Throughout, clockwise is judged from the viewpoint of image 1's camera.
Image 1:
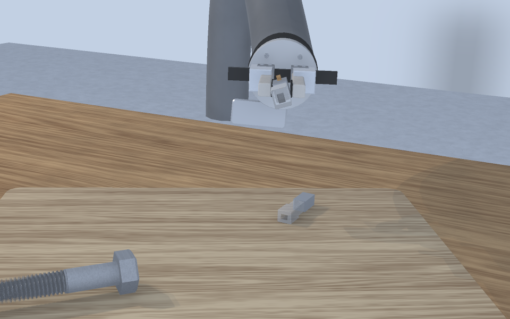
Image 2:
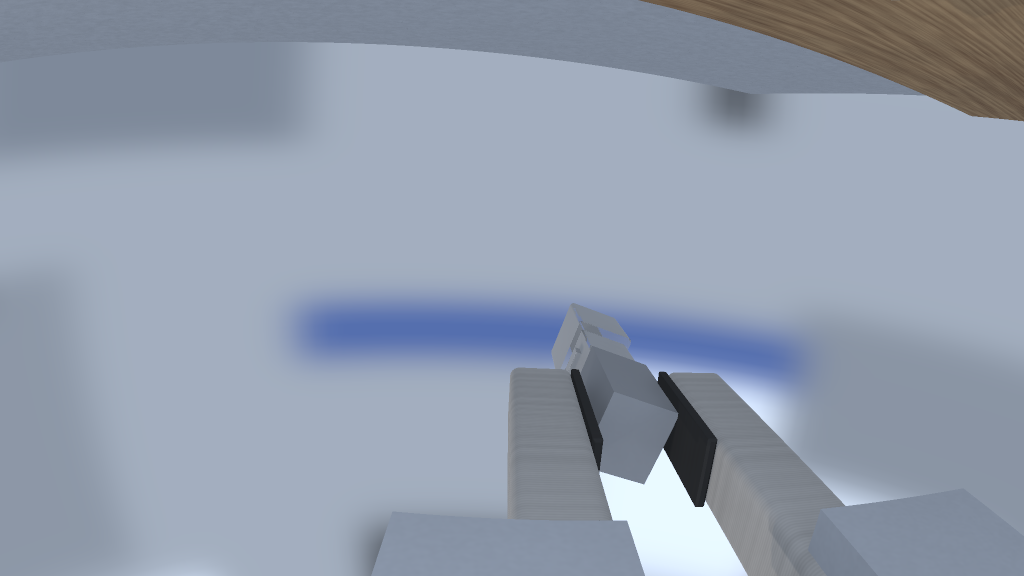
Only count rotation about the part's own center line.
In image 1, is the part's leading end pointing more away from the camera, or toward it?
toward
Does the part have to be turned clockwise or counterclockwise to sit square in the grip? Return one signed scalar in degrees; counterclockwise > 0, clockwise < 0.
-17.8
